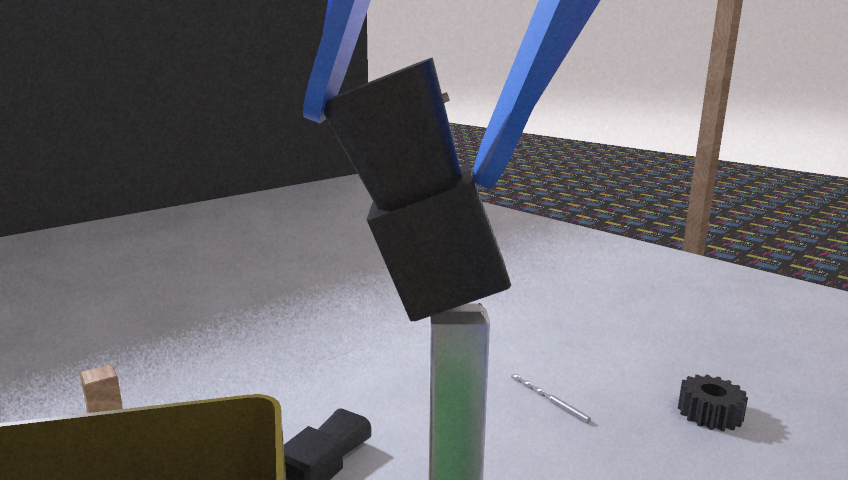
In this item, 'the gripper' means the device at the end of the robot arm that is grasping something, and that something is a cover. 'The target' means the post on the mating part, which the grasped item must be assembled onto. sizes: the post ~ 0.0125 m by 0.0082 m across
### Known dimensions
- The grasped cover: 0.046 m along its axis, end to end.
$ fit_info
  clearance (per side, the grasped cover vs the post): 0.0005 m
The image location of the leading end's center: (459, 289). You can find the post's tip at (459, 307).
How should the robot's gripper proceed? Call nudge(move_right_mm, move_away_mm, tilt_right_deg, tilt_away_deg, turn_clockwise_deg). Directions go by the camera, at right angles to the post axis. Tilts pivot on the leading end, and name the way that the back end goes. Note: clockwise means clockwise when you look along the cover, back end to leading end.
nudge(0.2, -0.3, 22, 1, -2)

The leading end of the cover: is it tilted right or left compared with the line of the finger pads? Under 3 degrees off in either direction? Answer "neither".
Right

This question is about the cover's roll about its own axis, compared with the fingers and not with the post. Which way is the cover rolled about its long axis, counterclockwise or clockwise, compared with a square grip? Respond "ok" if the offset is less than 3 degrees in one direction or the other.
ok

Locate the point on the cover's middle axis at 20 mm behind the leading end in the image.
(425, 204)

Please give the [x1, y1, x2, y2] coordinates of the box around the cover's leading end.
[410, 258, 512, 323]

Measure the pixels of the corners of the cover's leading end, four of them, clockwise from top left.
(412, 290), (503, 258), (512, 288), (410, 323)

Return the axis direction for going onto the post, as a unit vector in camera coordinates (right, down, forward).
[-0.01, 0.95, 0.31]

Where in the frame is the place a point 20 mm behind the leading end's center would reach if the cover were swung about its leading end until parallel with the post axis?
(461, 197)

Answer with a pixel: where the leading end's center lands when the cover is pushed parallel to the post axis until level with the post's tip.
(458, 307)

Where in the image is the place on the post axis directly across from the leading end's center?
(460, 290)
